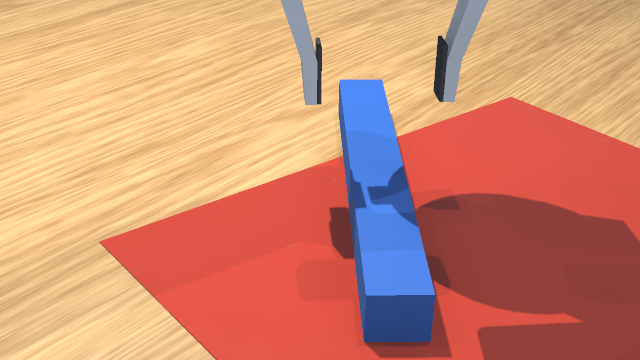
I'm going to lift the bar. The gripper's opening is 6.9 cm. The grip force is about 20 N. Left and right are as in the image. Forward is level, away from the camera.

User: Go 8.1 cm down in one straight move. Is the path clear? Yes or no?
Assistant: No
